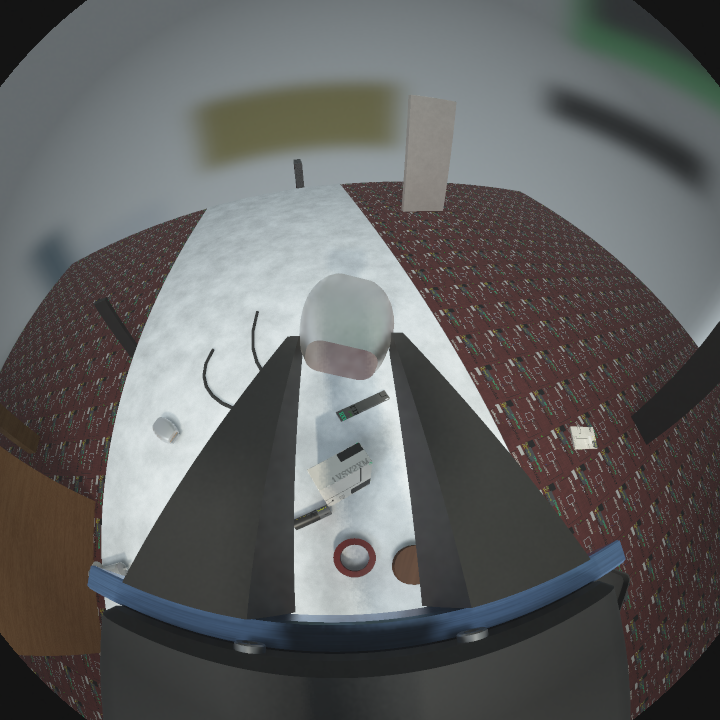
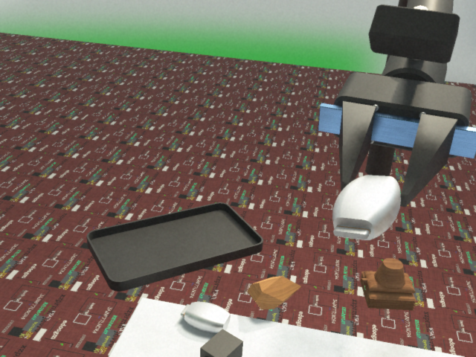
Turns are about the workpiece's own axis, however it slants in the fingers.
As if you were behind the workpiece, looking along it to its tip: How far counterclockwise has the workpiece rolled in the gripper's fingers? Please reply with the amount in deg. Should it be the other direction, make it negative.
-14
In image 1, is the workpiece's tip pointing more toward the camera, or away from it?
Away
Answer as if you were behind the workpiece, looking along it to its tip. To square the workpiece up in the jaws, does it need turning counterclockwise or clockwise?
Counterclockwise
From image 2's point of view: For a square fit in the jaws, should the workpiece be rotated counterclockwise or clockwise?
Clockwise
